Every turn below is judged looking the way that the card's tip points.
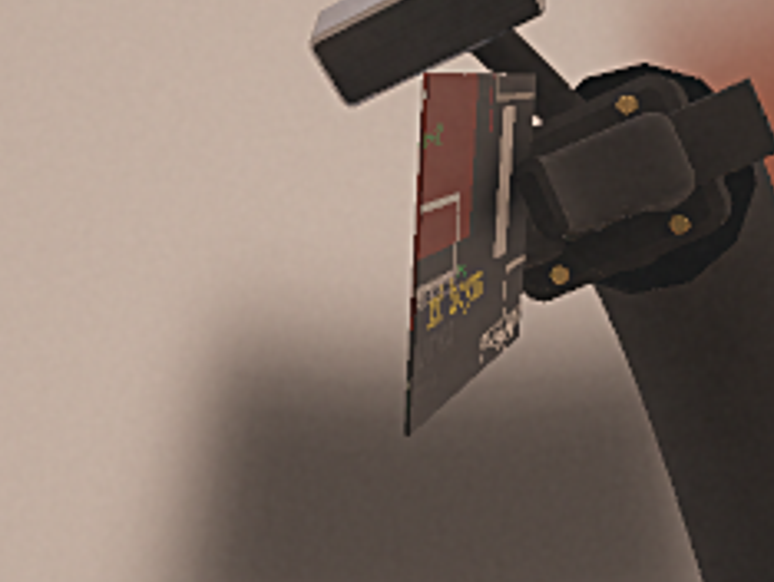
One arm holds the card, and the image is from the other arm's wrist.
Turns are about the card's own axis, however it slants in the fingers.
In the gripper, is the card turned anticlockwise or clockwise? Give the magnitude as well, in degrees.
Anticlockwise, 28°
